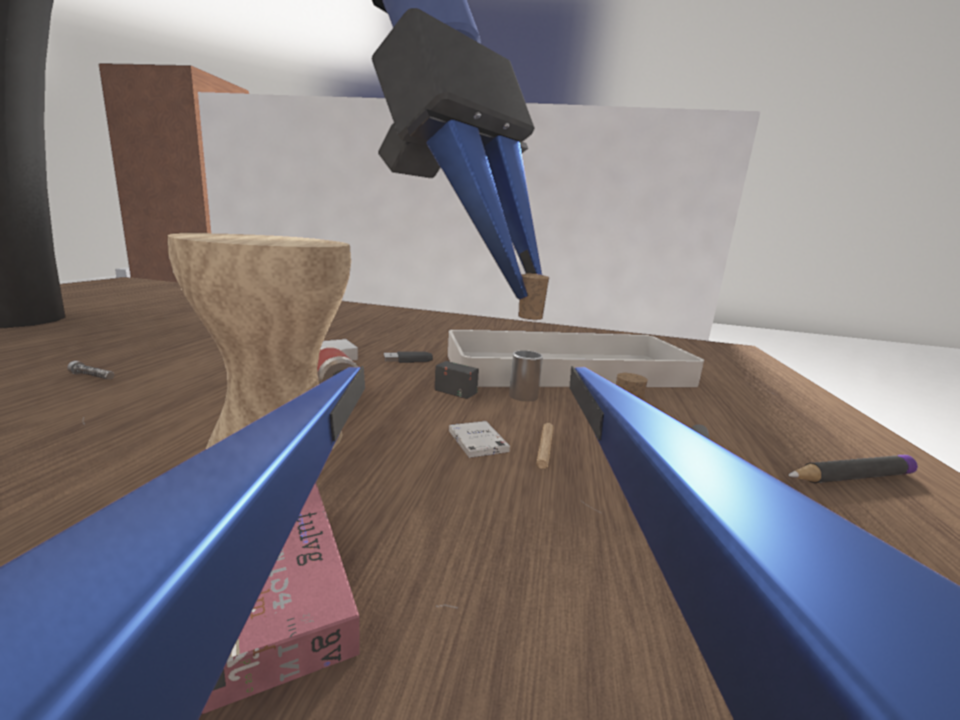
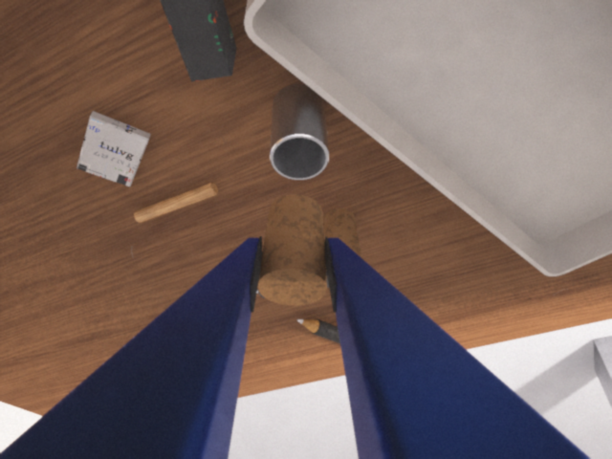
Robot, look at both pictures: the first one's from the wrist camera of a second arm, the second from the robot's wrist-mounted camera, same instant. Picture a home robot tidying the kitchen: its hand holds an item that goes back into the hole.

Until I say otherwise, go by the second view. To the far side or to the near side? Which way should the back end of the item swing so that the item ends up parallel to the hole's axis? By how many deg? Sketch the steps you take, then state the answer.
Tip at (295, 212)
30 mm back along its center line: (292, 287)
If it were straight, that would be at (296, 286)
The difference has a component of 1.3 px to the far side
At about 1.84 px/mm, that's 1.3 / 1.84 = 0.7 mm
Its back end leans asin(0.7 / 30) = 1° that way, so its tip points to the near side
Answer: Near side, 1°

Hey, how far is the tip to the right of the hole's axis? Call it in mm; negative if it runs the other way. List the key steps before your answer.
Tip at (295, 212), hole at (299, 158)
Gap along the axis ≈ 28.7 mm
Pushed straight in, it lands at (295, 157)
Its miss has a component of 3.8 px left
Scale that way ≈ 2.61 px/mm
Offset = 3.8 / 2.61 = 1.5 mm
Answer: -1.5

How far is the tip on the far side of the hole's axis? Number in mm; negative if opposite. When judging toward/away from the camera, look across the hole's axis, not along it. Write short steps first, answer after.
The second view: tip at (295, 212), hole at (299, 158)
The first view: tip at (530, 317), hole at (528, 354)
Let g be the gap along the axis, d the offset away from the second view's camera, and s the offset to the right in the second view
s ≈ -1.4 mm
In the second view it looks 18.3 mm out along the axis: 0.65 g + 0.76 d = 18.3
In the first view it looks 27.4 mm out along the axis: 0.96 g - 0.13 d + 0.23 s = 27.4
Solving: g = 28.8 mm, d = -0.6 mm
Answer: -0.6
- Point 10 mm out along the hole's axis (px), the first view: (529, 341)
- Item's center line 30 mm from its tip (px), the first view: (534, 276)
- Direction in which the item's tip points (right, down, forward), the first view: [-0.07, 0.94, 0.33]
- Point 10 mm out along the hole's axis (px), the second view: (299, 176)
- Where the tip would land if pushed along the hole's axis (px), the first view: (526, 354)

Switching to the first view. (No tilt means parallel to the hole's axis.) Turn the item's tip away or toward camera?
toward

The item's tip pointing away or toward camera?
away
